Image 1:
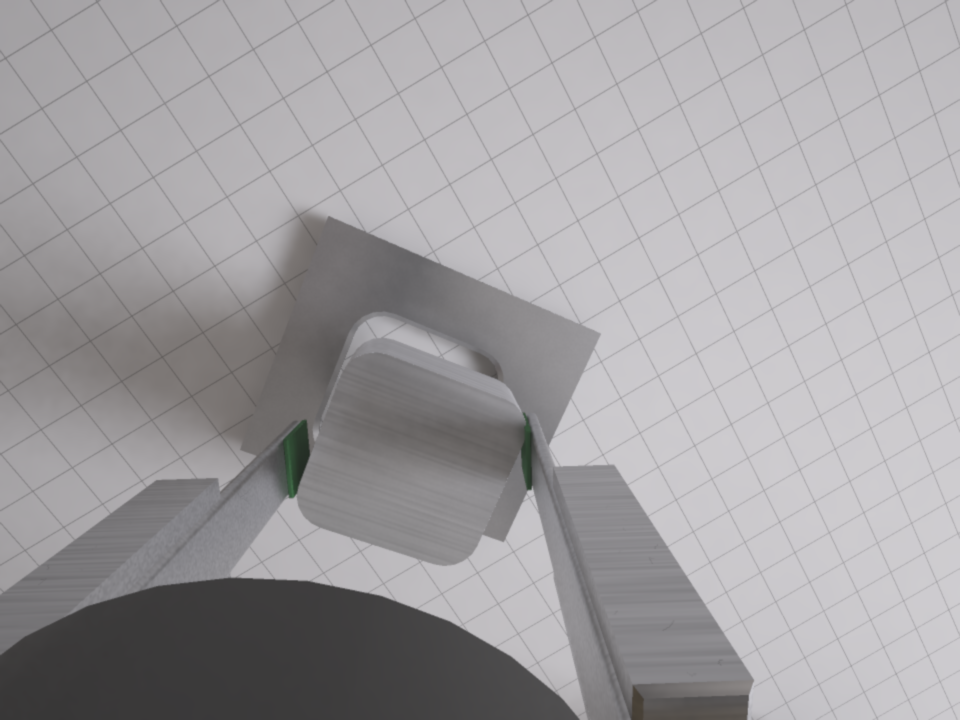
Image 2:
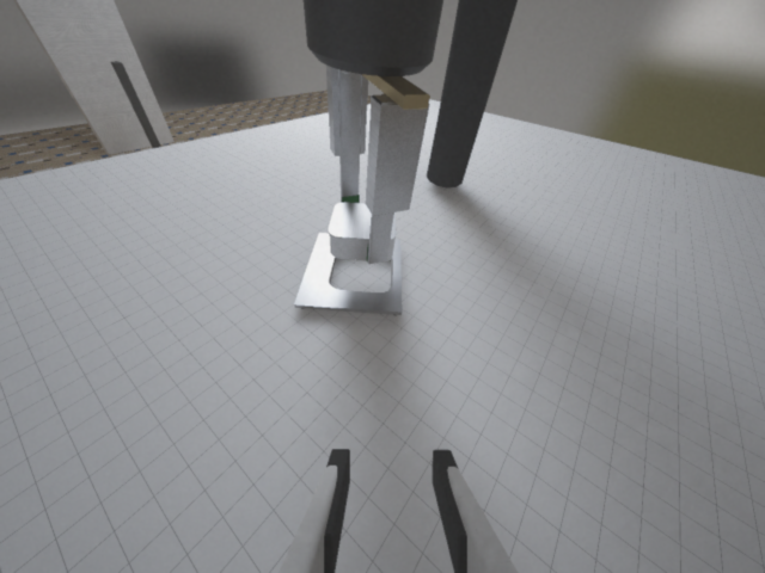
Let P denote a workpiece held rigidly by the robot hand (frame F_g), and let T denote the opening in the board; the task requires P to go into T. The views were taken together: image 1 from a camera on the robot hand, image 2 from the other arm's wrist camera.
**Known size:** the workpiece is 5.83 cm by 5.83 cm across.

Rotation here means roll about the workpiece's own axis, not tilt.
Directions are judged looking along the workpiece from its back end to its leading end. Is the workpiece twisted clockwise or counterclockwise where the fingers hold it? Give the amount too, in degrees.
Clockwise, 24°
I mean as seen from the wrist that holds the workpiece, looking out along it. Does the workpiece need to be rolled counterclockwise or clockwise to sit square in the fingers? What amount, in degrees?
Counterclockwise, 24°
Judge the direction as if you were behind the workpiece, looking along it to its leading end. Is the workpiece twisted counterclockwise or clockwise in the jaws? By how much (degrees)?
Clockwise, 24°
